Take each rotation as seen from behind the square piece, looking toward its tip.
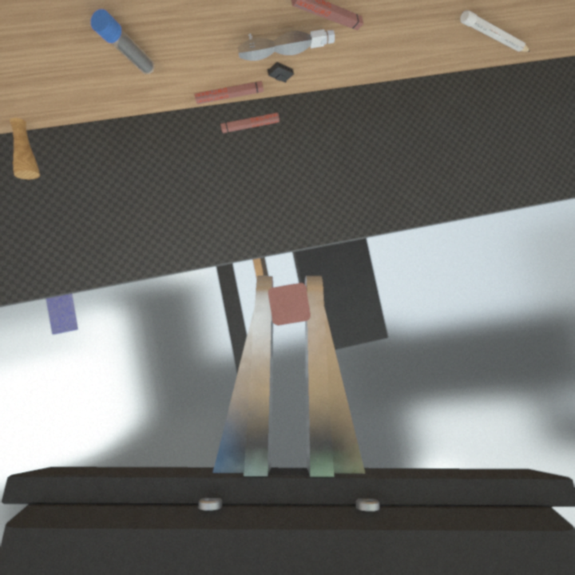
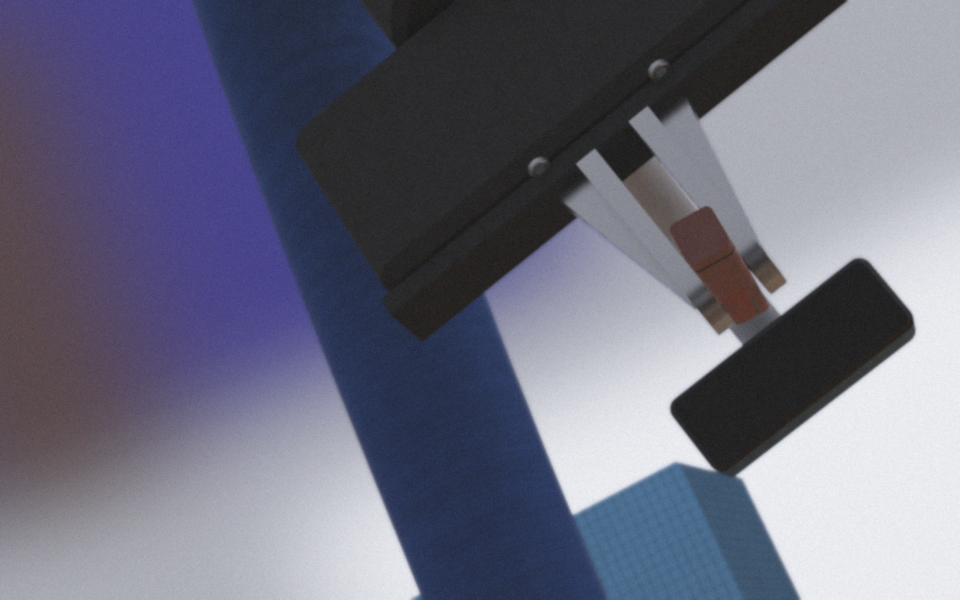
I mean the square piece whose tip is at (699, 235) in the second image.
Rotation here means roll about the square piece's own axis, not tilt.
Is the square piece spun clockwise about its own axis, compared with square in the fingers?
no
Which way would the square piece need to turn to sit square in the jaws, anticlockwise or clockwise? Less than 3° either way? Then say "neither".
clockwise
